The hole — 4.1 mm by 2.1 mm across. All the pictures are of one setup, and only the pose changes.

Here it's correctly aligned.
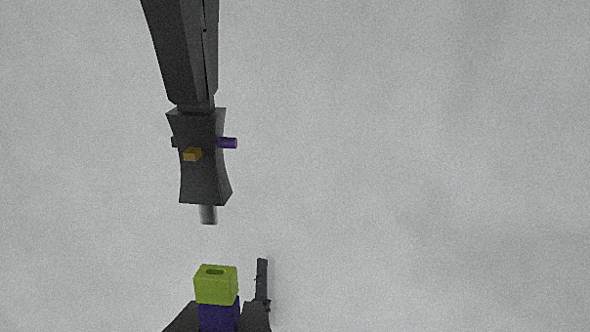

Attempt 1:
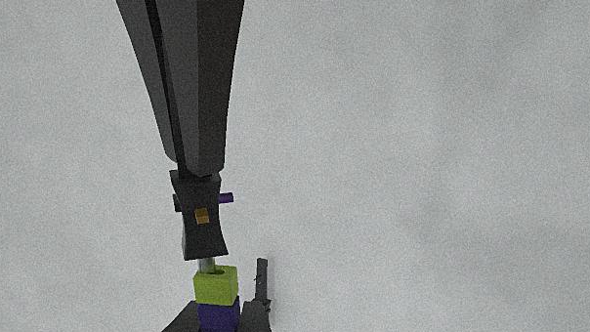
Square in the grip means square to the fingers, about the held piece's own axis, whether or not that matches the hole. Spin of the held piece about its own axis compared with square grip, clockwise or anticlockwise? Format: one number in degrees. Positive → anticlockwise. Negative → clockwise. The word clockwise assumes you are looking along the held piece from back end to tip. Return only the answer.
-22
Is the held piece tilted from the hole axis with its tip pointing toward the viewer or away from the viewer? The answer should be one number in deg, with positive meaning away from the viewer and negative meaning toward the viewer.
2
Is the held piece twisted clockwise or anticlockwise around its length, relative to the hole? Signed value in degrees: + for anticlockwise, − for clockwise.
25
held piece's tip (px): [207, 270]
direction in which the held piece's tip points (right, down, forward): [-0.04, 0.81, 0.59]

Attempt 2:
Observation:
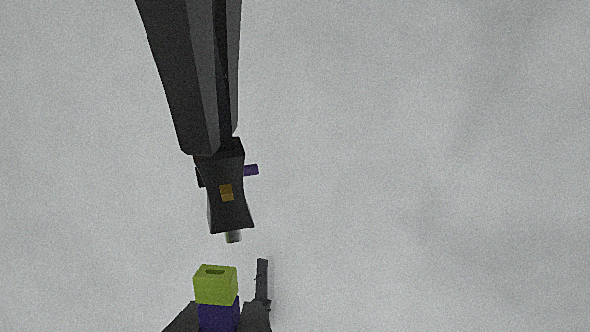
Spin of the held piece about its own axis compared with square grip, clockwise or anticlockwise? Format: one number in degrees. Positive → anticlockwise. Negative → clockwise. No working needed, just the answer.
22
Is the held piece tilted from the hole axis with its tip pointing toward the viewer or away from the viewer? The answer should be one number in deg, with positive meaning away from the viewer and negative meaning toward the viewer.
13
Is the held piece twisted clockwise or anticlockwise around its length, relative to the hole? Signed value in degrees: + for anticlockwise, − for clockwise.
22
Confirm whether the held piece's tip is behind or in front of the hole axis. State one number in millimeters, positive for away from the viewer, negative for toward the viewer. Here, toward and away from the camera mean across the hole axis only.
1.5
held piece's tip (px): [233, 240]
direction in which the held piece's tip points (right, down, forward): [-0.01, 0.68, 0.73]

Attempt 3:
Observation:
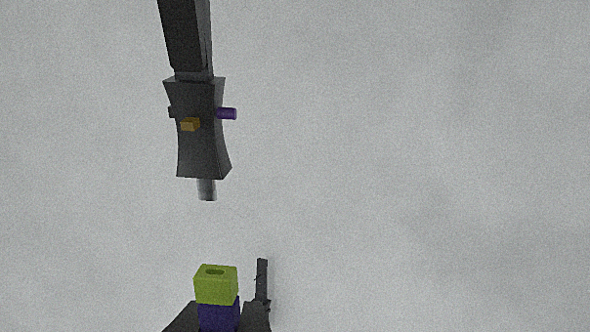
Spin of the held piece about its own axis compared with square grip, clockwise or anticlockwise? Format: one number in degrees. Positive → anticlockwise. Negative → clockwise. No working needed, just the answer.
-10
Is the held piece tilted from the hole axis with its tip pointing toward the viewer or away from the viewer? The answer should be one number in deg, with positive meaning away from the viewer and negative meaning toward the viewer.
0
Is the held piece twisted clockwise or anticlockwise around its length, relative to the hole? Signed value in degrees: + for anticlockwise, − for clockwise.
0
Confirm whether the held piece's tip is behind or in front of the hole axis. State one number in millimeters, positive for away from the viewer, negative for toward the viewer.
0.1
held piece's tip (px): [208, 199]
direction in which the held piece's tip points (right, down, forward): [-0.04, 0.83, 0.56]

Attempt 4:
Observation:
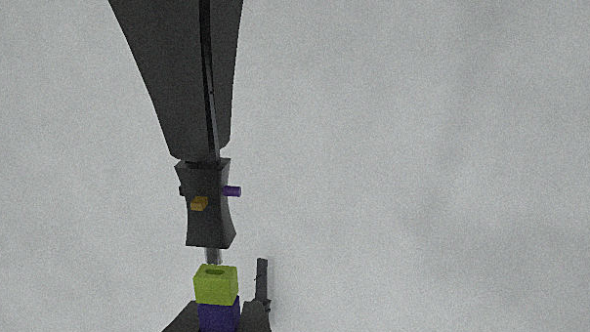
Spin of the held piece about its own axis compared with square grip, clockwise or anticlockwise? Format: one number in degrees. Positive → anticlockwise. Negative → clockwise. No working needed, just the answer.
13
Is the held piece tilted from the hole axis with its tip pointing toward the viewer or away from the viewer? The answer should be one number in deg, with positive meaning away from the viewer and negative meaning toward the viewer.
0
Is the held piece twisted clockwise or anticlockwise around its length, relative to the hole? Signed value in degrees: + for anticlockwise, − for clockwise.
0
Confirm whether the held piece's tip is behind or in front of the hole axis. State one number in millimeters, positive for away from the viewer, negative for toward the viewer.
-0.1
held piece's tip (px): [214, 262]
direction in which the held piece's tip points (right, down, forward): [-0.04, 0.83, 0.56]

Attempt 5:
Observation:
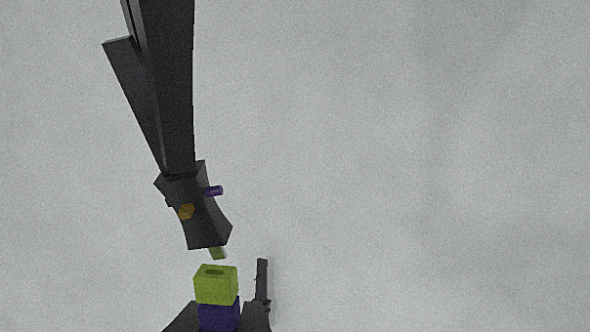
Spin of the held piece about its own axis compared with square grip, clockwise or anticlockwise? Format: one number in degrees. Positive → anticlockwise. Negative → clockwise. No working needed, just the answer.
-31
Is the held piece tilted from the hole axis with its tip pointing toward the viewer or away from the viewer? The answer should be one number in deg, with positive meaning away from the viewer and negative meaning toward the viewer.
5
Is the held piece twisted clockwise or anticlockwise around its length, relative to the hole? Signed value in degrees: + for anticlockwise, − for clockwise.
1
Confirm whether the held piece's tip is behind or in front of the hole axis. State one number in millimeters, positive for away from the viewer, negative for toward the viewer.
4.6
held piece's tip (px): [220, 257]
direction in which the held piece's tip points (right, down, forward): [0.21, 0.72, 0.66]

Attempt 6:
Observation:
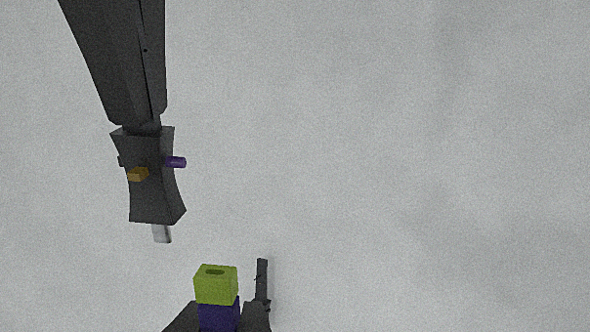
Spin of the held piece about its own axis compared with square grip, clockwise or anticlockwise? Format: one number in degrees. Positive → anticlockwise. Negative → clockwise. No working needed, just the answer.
0
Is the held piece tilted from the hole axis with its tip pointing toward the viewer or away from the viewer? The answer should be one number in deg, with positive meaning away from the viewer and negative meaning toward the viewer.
0
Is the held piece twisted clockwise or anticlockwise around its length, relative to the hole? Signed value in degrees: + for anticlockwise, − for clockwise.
-1
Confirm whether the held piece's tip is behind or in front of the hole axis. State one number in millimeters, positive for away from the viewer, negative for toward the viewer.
-0.1
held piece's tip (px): [163, 241]
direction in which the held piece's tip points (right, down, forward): [-0.04, 0.83, 0.56]

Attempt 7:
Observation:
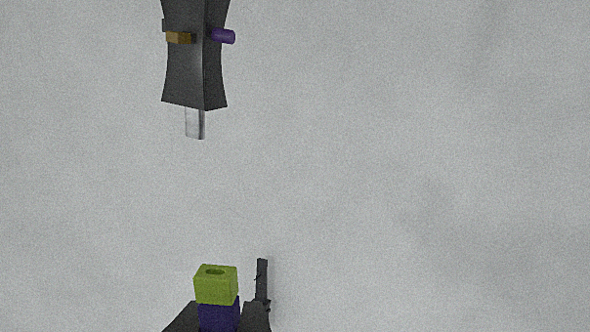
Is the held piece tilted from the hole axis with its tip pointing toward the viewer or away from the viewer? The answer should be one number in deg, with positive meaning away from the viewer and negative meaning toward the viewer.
-2
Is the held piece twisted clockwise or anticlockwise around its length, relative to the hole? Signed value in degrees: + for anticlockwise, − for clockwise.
-14
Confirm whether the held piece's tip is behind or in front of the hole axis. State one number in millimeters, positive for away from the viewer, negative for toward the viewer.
-2.0
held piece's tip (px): [195, 137]
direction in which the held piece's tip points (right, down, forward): [-0.14, 0.86, 0.50]
